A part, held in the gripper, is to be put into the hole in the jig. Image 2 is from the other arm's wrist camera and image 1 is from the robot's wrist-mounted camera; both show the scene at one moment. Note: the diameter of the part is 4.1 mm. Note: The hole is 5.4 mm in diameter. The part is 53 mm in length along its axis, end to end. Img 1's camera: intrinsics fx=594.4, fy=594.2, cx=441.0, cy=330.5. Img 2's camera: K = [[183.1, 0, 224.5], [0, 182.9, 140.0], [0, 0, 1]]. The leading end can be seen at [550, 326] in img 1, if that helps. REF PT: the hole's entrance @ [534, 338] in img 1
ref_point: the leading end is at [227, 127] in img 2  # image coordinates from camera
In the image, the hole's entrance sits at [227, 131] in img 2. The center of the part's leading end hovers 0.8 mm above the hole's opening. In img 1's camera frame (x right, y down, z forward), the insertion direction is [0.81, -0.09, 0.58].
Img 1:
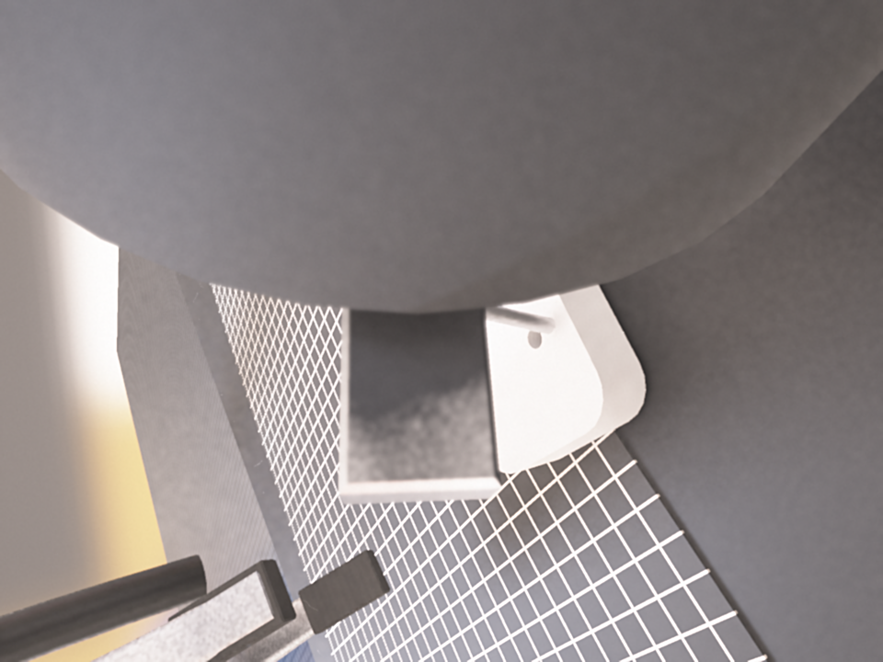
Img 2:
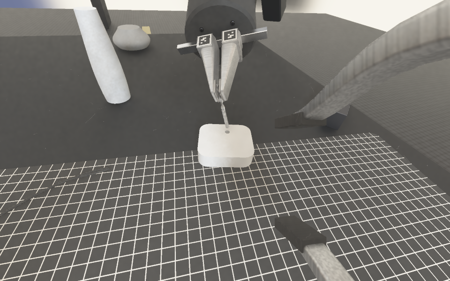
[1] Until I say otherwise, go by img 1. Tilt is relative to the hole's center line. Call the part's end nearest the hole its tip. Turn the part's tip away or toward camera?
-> away

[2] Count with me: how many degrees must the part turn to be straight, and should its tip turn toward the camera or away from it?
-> 3 degrees, away from the camera.

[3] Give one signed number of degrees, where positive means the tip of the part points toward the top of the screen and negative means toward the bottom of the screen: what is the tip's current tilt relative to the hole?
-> -15

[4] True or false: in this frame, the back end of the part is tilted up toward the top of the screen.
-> True

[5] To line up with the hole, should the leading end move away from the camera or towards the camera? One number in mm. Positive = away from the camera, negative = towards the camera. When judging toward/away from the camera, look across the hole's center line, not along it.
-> 6.9

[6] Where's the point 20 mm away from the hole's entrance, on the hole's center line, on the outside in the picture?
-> [473, 347]

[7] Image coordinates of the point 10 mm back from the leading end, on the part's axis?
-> [518, 318]

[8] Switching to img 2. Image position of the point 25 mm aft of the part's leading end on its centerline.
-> [223, 108]

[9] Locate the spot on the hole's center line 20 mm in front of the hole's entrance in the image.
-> [228, 117]

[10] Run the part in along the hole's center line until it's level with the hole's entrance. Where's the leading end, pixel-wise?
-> [227, 127]

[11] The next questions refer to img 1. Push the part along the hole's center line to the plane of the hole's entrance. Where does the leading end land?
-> [552, 325]
